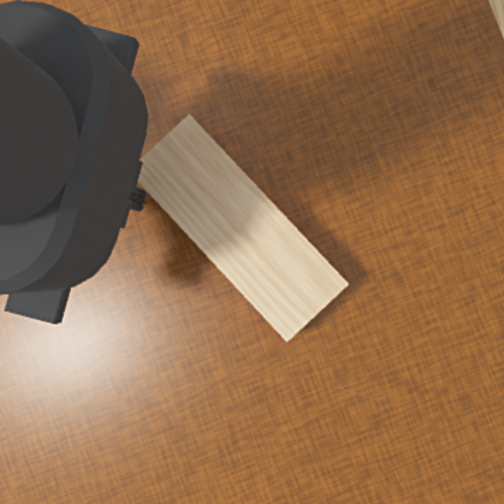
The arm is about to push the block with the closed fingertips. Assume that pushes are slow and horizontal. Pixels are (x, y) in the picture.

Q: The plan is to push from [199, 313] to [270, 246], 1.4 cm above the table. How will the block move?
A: It slides, and turns counterclockwise by about 30° (seen from above).
